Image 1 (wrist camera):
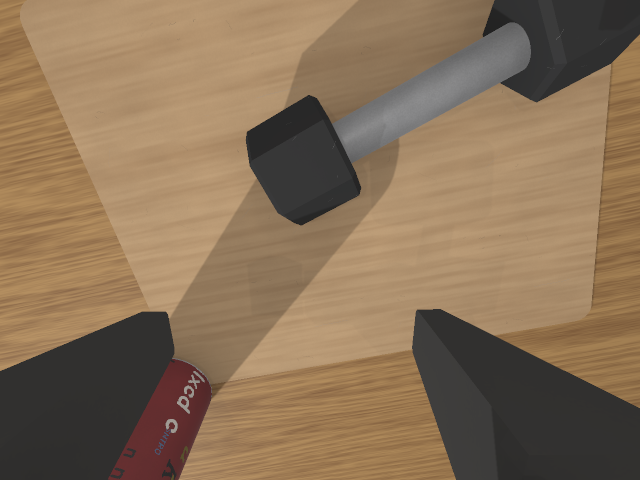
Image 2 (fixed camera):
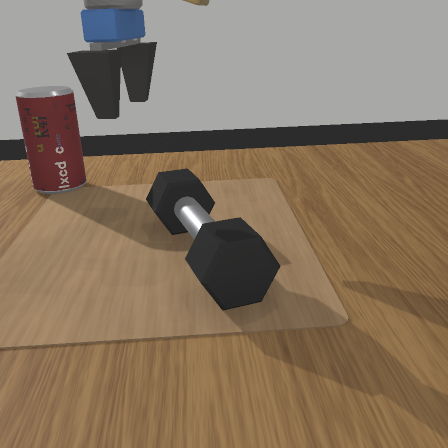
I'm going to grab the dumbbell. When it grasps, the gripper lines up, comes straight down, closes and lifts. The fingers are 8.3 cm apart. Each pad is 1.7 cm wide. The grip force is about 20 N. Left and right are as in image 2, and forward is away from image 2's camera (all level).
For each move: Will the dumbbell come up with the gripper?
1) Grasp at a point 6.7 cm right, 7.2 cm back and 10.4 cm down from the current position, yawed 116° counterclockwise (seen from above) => Yes
